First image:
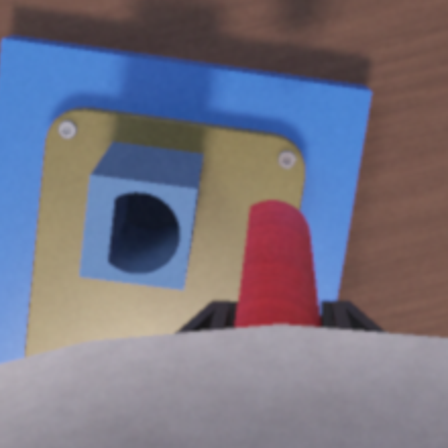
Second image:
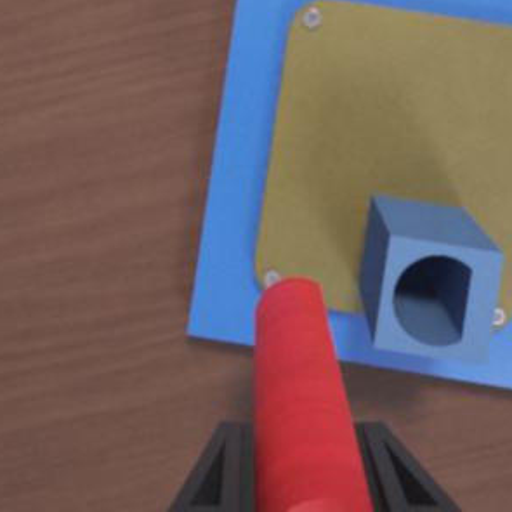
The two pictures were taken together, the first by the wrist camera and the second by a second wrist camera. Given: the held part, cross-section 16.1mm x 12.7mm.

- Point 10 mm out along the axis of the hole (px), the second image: (447, 318)
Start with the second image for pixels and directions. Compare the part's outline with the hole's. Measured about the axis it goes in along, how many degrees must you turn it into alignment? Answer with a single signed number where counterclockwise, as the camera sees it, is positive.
-8.5 degrees
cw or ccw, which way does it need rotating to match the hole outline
cw
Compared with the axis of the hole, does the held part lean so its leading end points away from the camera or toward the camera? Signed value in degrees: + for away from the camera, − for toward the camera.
-1.0
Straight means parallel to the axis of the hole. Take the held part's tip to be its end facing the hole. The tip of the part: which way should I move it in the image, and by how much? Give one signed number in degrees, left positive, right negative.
-2.1°
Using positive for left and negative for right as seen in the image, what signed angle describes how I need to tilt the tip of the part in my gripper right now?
-2.1°
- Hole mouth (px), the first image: (137, 233)
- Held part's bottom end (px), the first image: (272, 237)
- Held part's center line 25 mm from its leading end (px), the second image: (303, 374)
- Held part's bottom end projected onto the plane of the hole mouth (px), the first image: (270, 226)
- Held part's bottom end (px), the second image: (295, 318)
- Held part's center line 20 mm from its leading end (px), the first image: (271, 265)
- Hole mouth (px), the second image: (438, 300)
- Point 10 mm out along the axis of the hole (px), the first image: (132, 246)
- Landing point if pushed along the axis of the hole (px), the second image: (295, 304)
